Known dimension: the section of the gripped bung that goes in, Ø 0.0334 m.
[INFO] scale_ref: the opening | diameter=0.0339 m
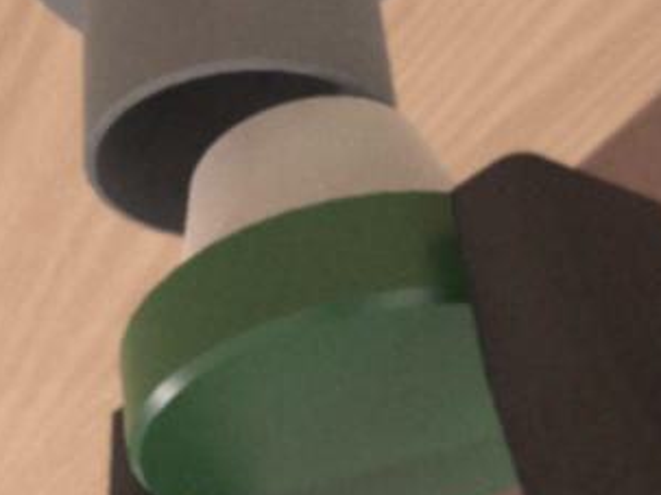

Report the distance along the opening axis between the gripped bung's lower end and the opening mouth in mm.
3.5 mm

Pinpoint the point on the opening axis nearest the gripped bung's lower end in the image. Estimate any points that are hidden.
(242, 188)

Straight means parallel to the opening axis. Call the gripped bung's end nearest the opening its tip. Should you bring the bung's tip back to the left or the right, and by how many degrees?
The right, 5.5°

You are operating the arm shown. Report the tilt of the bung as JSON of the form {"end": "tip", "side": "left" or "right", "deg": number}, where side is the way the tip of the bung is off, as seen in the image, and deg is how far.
{"end": "tip", "side": "left", "deg": 5.5}

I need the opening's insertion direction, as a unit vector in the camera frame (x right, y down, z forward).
[0.00, -0.87, 0.49]

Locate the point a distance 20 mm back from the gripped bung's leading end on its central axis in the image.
(344, 329)

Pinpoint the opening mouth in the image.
(240, 163)

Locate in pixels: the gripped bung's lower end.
(308, 181)

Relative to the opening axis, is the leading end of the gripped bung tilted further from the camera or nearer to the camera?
further

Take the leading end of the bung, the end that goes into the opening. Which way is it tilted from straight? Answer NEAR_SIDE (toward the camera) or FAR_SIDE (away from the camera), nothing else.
FAR_SIDE

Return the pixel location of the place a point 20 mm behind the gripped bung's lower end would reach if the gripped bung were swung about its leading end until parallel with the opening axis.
(326, 342)

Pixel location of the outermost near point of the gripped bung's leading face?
(301, 100)

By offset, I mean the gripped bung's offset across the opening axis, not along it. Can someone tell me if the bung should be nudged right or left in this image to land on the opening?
It should be nudged left.

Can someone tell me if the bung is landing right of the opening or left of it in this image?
It's landing right of it.

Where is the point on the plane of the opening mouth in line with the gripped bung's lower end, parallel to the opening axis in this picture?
(305, 156)
